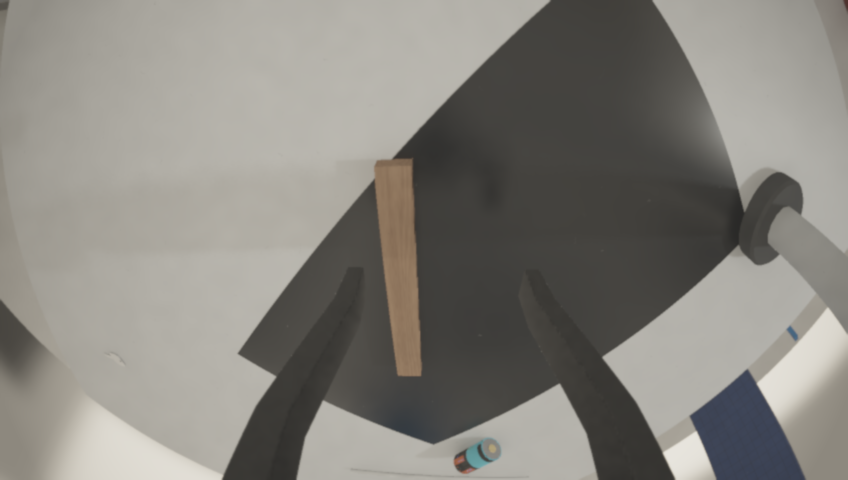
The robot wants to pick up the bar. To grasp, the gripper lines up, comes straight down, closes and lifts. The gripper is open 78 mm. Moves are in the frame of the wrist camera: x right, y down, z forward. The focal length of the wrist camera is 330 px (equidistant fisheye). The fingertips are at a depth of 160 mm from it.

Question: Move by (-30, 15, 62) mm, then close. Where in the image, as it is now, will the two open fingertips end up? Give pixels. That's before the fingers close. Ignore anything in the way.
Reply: (338, 291) and (451, 294)

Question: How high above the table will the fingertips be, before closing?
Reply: 6 mm

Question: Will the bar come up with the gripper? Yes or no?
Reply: Yes

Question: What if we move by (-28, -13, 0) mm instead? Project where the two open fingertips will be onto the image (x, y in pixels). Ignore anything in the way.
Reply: (312, 255) and (467, 258)

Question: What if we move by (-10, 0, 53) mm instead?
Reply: (364, 270) and (483, 272)

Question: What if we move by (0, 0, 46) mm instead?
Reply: (378, 272) and (500, 274)

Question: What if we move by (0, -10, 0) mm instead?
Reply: (364, 261) and (521, 263)
